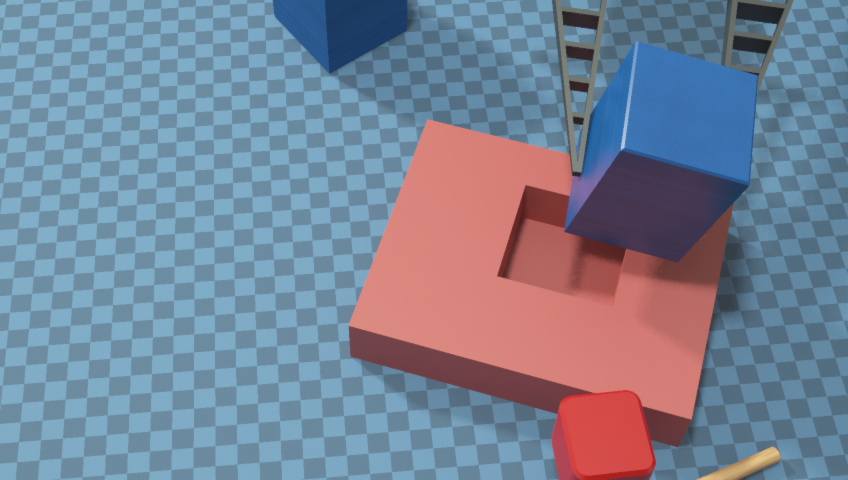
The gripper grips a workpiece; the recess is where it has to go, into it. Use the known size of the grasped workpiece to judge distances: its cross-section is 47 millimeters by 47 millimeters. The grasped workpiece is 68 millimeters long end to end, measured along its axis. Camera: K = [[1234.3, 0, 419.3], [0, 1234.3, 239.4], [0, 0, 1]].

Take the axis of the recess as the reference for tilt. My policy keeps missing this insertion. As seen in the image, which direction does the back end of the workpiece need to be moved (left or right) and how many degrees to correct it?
Left, 12 degrees
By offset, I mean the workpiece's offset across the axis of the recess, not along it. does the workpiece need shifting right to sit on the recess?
no
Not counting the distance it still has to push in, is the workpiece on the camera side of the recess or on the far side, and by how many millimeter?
On the far side, 12.2 mm.
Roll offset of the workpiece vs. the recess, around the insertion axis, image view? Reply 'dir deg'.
ccw 6
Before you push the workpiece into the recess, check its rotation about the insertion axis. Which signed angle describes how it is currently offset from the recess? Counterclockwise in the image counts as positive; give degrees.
+6°
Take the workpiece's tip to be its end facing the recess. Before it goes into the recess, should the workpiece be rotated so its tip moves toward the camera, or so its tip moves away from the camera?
It should be rotated so its tip moves toward the camera.
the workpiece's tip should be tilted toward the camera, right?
yes
